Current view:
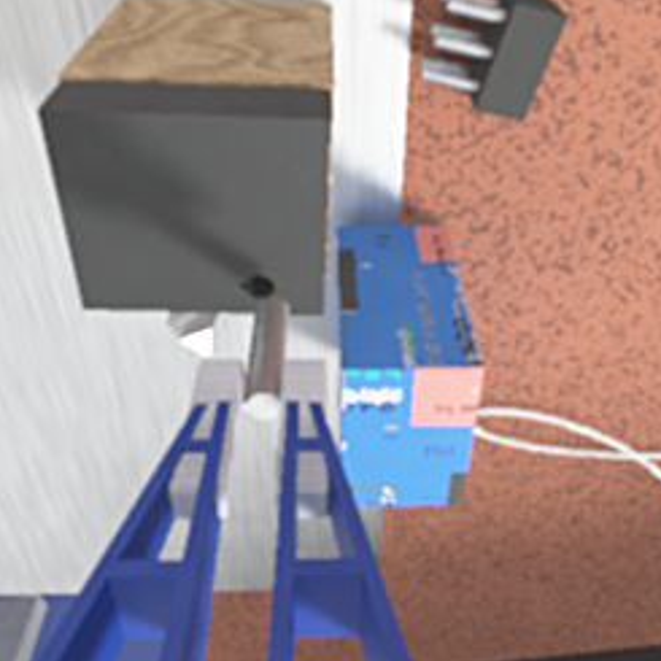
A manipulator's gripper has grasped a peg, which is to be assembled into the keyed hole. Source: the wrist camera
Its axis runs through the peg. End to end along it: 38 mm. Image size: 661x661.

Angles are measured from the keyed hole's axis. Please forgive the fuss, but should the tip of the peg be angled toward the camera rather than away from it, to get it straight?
Yes

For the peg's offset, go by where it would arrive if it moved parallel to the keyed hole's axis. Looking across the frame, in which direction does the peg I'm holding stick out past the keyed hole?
To the right.
